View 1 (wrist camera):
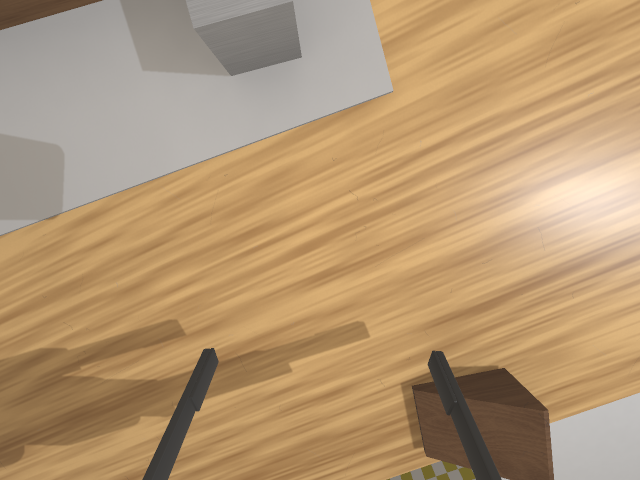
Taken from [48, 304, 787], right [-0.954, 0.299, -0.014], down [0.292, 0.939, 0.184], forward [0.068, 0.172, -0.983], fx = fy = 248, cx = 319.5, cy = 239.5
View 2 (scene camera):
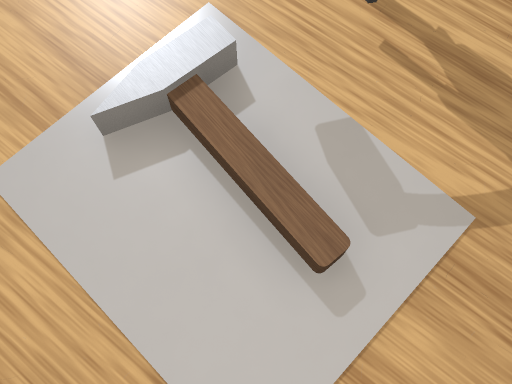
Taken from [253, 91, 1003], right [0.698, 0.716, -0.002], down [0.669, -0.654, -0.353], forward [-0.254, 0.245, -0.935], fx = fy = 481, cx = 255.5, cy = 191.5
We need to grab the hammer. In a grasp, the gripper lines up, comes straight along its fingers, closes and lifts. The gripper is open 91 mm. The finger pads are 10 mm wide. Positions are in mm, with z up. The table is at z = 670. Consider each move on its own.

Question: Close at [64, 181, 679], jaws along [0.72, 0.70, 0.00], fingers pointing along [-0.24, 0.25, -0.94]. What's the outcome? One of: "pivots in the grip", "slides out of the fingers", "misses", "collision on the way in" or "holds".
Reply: slides out of the fingers

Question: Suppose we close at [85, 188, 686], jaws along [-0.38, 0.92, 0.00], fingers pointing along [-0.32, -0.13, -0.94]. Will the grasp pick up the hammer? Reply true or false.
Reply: false
